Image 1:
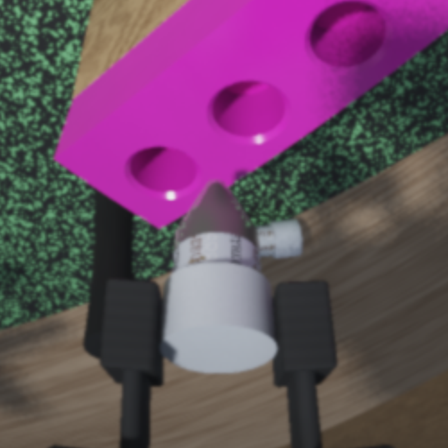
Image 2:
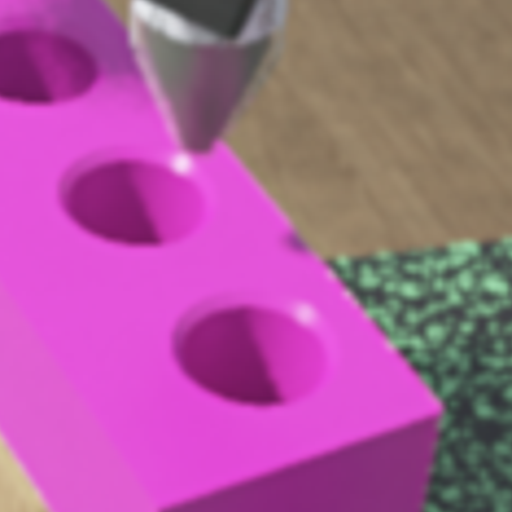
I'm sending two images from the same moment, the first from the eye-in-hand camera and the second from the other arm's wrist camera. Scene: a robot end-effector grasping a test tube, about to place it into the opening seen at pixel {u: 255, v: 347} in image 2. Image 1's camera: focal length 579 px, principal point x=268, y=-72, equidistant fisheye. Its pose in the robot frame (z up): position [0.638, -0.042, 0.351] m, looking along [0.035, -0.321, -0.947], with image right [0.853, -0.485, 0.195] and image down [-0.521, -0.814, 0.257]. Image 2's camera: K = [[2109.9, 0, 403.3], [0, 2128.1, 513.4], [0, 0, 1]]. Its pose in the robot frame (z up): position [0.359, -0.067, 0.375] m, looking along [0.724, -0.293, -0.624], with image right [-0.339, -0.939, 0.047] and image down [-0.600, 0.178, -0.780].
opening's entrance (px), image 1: x=162, y=173
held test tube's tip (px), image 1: x=216, y=185
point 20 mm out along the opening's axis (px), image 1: x=157, y=226
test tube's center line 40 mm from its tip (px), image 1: x=217, y=320
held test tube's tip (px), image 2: x=197, y=150
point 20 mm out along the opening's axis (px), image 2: x=269, y=229
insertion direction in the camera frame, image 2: [-0.14, 0.68, 0.72]
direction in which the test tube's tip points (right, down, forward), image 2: [-0.14, 0.68, 0.72]
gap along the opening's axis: 16.9 mm
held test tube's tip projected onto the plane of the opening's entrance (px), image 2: x=189, y=249
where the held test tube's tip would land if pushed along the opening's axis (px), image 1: x=216, y=141
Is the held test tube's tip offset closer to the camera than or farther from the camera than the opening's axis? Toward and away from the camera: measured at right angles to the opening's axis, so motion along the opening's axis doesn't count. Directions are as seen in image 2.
farther
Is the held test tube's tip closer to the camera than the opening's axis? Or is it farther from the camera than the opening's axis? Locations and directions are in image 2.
farther
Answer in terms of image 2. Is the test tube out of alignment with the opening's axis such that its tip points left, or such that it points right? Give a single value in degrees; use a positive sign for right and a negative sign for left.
0
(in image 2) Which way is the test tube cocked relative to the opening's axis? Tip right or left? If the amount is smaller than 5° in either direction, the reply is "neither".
neither
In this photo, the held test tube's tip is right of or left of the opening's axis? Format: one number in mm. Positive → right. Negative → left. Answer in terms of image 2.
-10.2
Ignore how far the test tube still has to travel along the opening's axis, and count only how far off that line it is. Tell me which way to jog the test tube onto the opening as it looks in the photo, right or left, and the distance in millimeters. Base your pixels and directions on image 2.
Right, 10.2 millimeters
